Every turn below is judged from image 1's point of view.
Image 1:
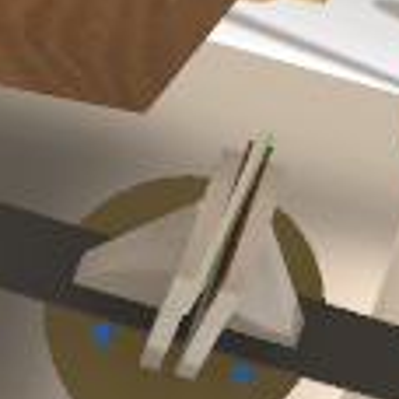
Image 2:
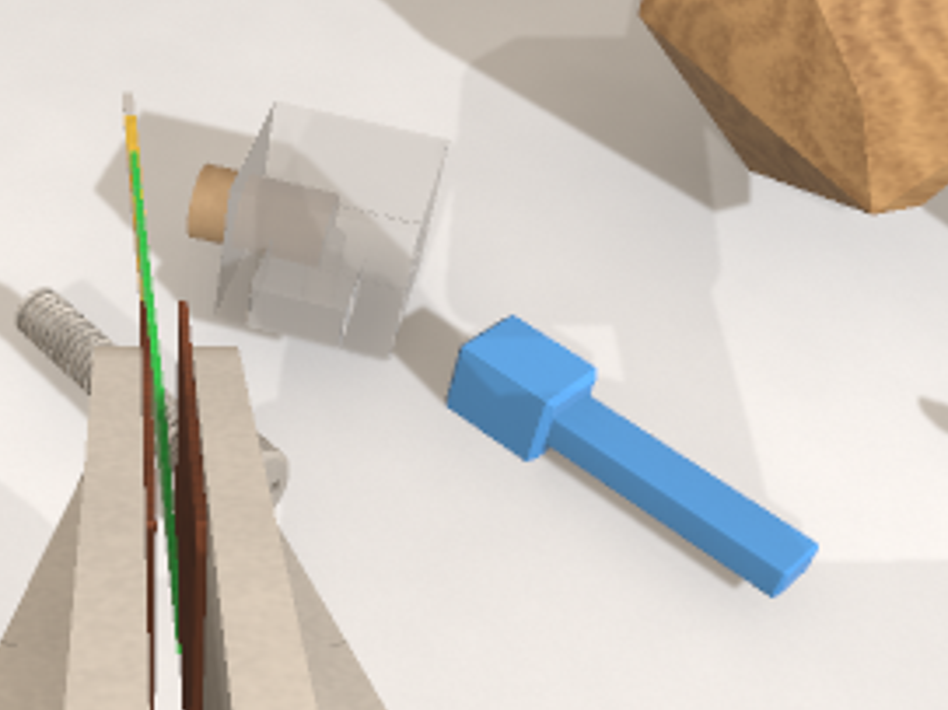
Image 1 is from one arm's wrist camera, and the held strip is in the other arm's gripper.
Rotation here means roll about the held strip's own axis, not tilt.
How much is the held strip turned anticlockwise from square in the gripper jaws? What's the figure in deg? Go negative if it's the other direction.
-4
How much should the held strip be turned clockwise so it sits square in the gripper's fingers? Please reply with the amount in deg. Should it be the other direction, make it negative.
-4
